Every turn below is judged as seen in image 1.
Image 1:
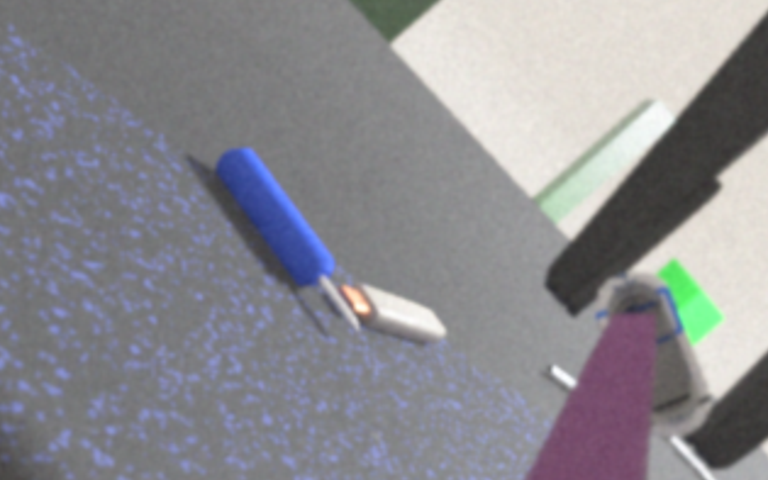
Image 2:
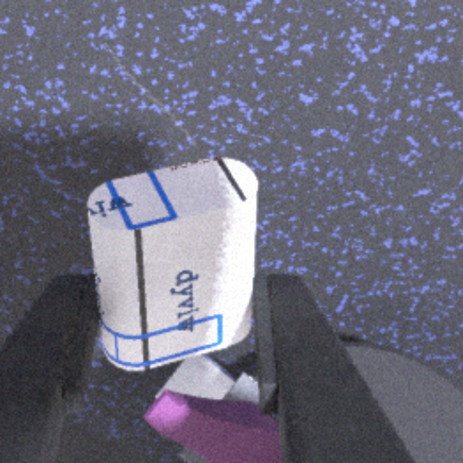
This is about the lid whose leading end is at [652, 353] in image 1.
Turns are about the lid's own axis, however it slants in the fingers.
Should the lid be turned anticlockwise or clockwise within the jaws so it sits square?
Anticlockwise
